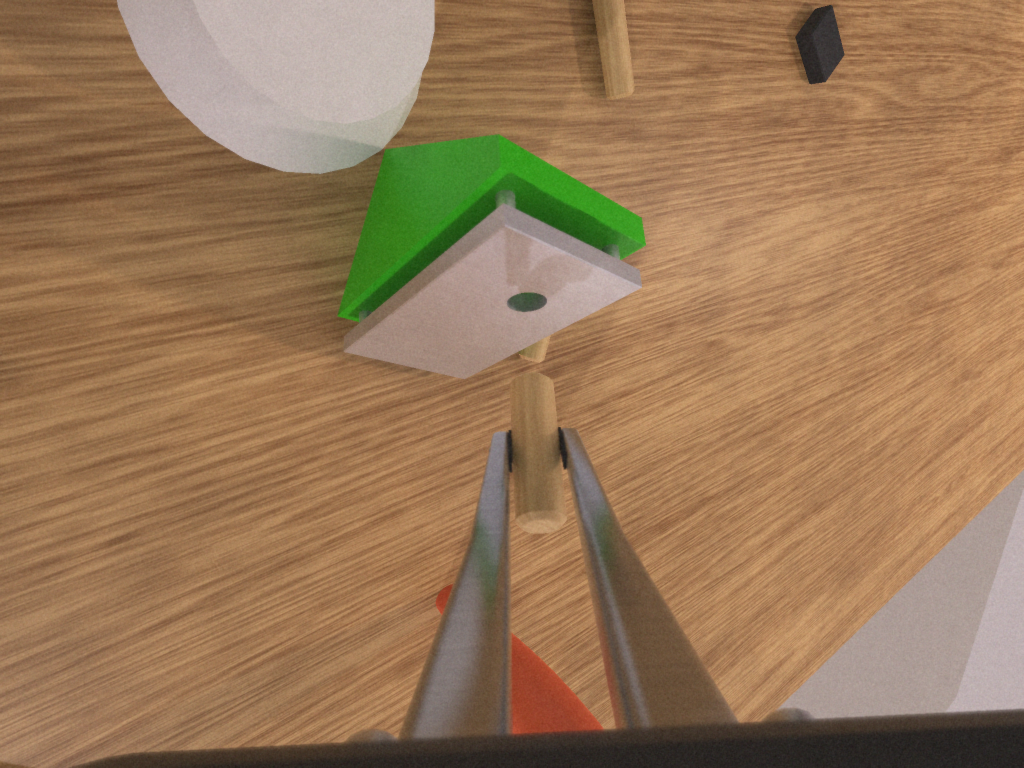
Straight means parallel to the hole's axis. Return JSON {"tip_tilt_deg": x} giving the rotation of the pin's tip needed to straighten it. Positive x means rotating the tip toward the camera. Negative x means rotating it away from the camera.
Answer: {"tip_tilt_deg": 15}
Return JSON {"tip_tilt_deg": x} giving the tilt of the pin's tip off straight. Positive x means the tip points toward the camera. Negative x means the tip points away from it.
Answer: {"tip_tilt_deg": -15}
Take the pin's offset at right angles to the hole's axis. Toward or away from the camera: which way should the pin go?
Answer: Away from the camera
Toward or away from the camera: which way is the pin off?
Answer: Toward the camera
